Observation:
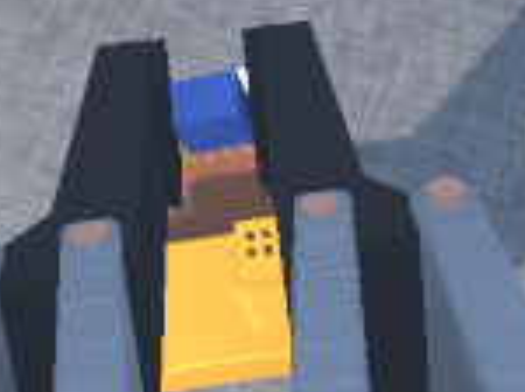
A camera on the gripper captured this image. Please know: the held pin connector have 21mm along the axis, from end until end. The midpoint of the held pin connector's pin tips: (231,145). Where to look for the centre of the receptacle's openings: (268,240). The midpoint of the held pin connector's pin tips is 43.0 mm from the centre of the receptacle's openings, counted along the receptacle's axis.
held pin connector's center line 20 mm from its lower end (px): (205,100)
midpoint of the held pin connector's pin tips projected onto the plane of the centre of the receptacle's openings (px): (257,223)
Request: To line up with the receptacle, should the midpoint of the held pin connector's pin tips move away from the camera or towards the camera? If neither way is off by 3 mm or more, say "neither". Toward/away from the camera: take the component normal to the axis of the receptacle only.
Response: towards
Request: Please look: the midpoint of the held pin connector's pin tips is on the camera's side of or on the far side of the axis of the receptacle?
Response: far side
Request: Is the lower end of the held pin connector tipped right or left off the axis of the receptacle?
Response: right
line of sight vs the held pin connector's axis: 25°
